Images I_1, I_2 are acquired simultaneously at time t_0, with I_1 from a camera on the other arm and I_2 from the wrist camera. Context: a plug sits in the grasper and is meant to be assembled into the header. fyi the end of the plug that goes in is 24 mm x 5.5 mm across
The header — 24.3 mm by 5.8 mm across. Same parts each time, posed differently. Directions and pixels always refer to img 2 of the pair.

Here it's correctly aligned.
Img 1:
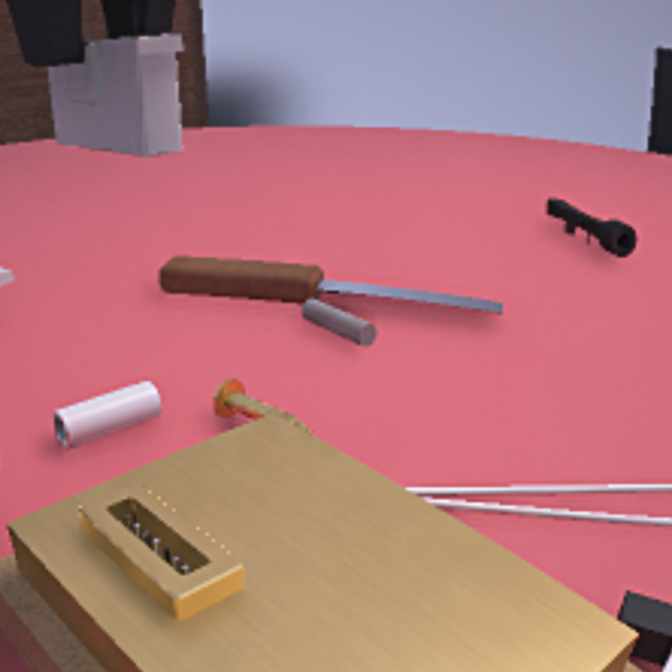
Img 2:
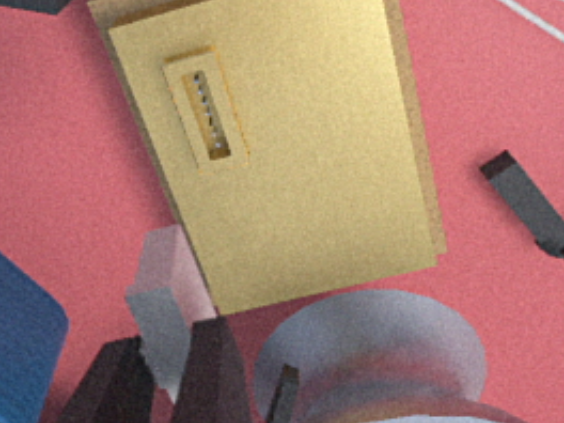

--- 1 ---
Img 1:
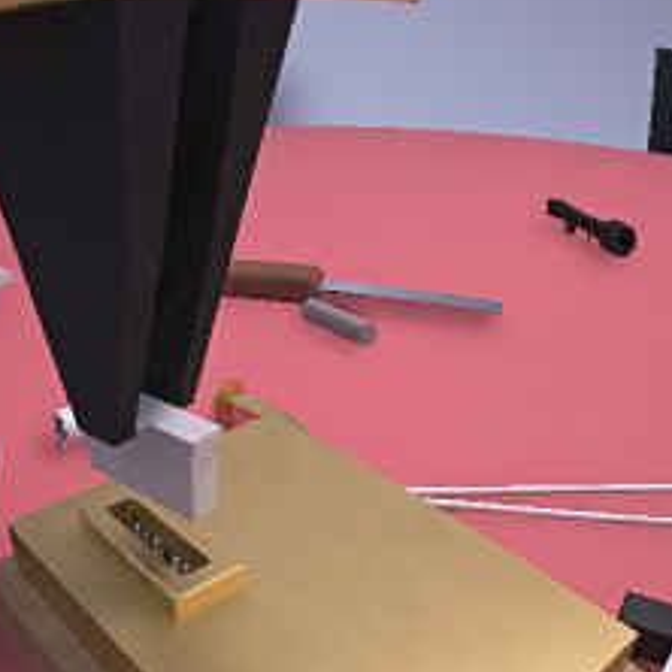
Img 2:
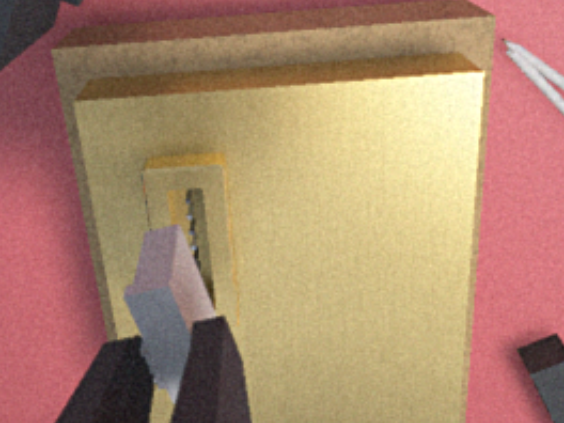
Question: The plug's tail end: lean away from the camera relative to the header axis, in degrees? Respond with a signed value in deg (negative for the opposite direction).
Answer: 2
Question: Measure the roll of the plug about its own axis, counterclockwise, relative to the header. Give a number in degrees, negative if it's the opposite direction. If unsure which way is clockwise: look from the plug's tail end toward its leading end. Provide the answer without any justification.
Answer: 12
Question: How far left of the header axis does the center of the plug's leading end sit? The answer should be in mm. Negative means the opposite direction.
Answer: 0.0
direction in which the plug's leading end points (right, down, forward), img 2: [0.00, -0.40, 0.92]
